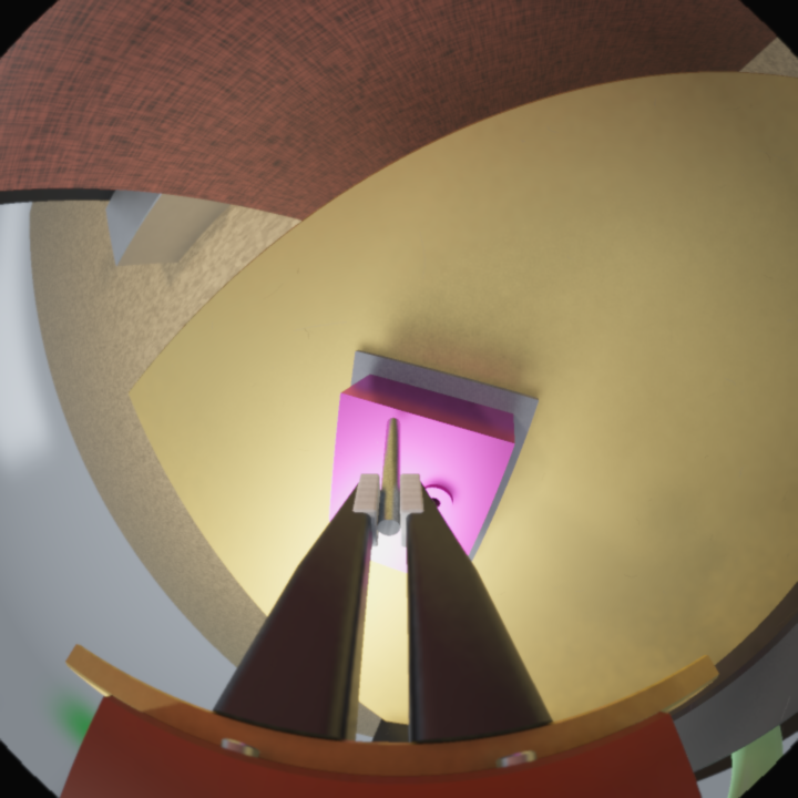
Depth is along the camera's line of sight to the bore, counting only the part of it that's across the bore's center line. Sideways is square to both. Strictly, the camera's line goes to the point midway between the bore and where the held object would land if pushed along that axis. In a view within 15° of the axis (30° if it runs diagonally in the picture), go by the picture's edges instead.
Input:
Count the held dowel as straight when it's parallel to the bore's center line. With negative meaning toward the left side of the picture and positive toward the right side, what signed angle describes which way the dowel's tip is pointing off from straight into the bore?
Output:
-16°
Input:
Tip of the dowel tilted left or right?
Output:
Left
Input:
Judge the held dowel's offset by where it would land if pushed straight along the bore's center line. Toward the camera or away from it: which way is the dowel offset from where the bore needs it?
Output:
Toward
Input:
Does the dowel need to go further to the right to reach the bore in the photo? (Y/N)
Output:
Y
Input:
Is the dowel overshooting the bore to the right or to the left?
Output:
left
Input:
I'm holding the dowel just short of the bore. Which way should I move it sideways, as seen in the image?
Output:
Right.
